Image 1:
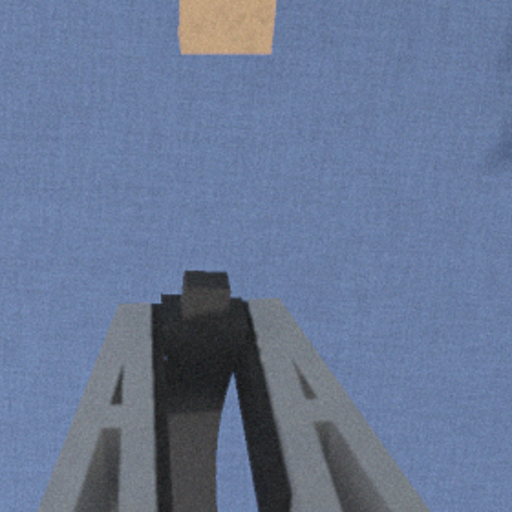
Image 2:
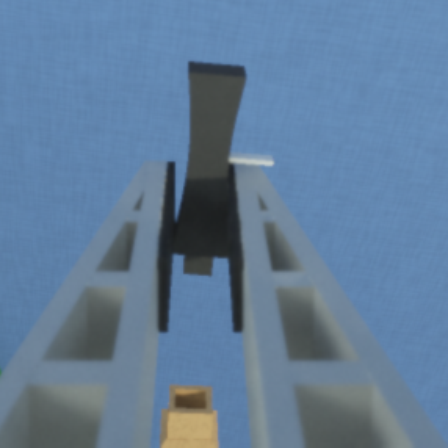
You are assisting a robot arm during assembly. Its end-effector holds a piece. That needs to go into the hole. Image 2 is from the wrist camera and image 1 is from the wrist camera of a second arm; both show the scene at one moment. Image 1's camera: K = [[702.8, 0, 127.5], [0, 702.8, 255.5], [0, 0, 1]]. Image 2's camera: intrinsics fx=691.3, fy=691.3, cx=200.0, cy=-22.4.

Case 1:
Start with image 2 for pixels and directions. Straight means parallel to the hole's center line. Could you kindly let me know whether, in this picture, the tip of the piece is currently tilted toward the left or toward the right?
The tip is tilted toward the left.
